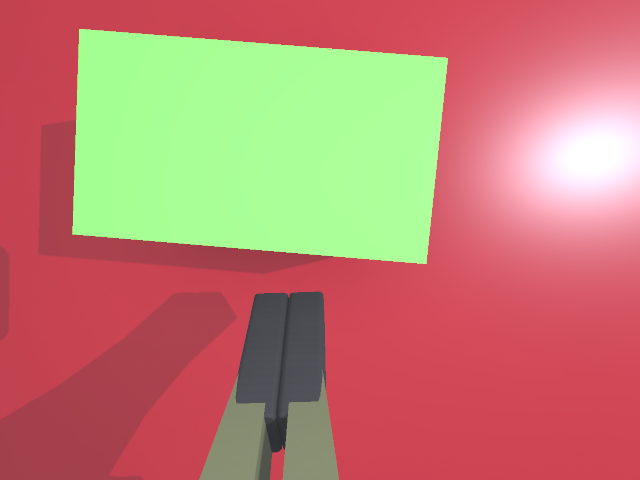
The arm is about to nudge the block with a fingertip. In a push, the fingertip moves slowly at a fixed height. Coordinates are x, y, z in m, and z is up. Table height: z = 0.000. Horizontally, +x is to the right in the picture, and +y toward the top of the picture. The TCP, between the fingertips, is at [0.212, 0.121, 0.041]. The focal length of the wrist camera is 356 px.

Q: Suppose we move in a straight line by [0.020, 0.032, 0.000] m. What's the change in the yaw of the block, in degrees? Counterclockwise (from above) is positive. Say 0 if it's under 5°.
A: 27
